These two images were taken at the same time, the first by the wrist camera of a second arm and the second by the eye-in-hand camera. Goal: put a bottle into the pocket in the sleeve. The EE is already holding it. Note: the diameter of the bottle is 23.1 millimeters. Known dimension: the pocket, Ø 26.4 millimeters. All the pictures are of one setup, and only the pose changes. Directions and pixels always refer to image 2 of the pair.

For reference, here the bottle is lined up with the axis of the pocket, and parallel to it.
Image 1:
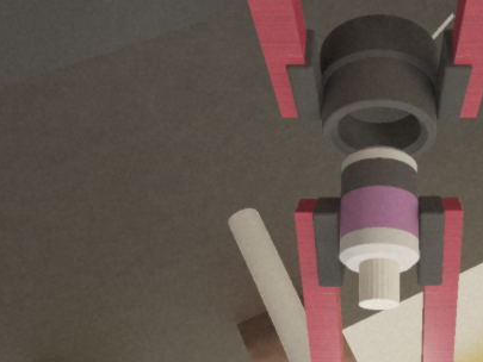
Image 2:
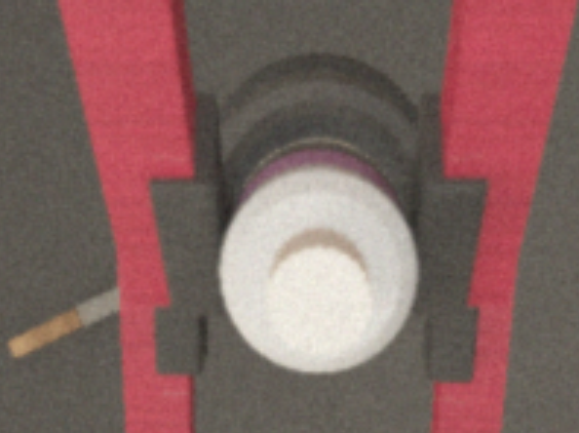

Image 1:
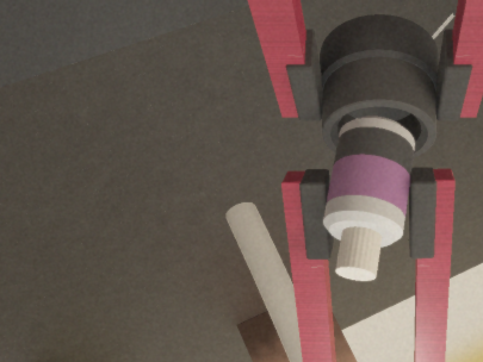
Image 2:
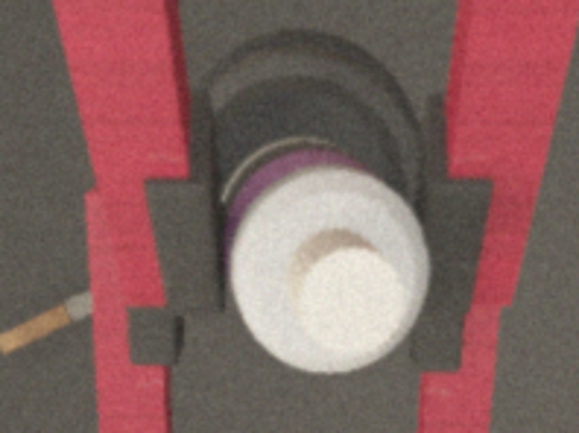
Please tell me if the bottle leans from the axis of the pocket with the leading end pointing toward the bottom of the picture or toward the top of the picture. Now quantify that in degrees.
0°
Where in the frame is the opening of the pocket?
[297, 196]
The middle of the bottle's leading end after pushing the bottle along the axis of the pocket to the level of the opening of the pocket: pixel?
[299, 224]
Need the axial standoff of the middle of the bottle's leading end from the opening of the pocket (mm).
1.8

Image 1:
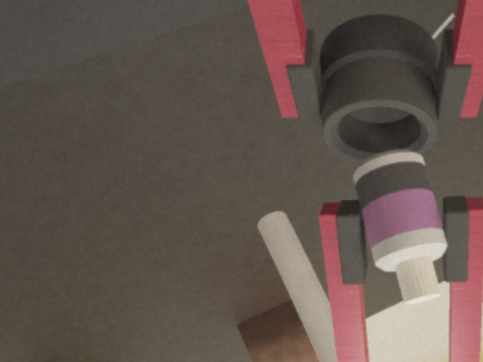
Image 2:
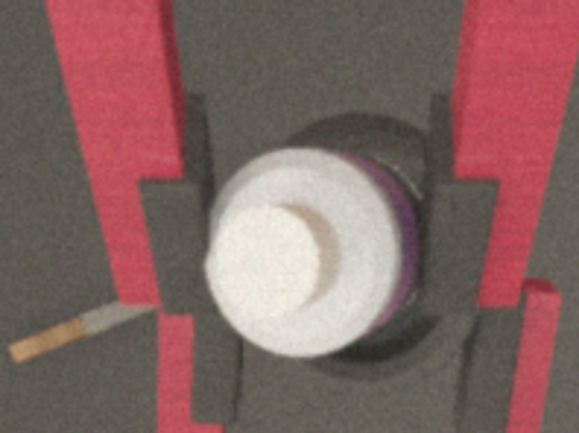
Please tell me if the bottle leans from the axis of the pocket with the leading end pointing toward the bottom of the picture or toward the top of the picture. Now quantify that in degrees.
8° down
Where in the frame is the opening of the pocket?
[364, 278]
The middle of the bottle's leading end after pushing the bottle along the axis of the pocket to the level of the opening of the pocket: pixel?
[351, 234]
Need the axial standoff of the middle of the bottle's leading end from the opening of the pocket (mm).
6.2

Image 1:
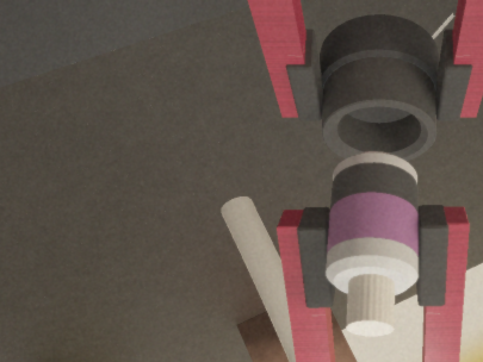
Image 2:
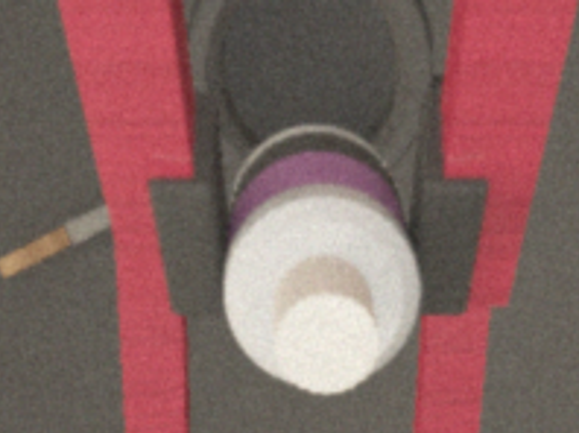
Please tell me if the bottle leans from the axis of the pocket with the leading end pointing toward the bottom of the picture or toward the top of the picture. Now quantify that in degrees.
7° up
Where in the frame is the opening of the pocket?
[309, 75]
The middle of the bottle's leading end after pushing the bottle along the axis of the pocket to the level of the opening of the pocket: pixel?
[314, 181]
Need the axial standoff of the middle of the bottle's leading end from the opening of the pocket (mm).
20.9

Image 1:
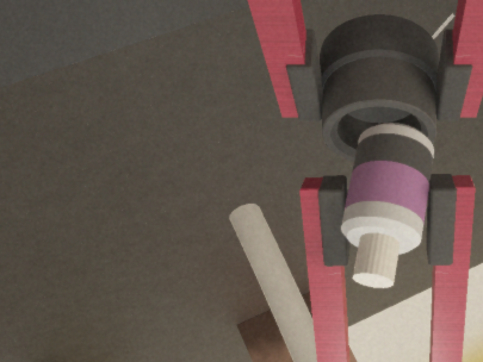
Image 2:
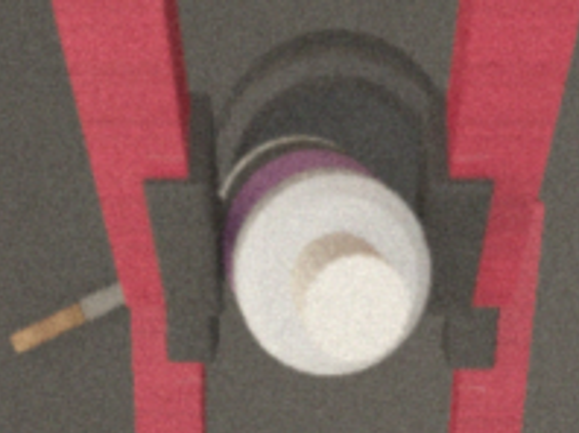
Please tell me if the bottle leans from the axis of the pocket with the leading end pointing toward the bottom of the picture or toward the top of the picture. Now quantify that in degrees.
2° up
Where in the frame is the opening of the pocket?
[336, 195]
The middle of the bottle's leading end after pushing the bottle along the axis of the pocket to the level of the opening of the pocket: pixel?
[297, 218]
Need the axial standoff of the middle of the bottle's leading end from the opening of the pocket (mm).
4.1

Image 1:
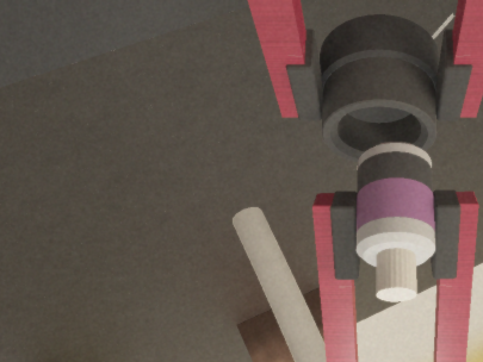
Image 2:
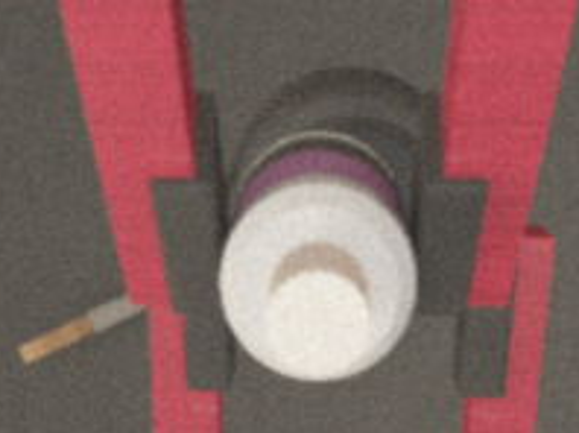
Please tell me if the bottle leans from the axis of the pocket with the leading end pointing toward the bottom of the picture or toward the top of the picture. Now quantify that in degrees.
4° up
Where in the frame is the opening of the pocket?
[351, 231]
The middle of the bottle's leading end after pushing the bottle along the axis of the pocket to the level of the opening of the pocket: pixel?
[319, 209]
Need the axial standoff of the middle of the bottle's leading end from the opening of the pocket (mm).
6.8
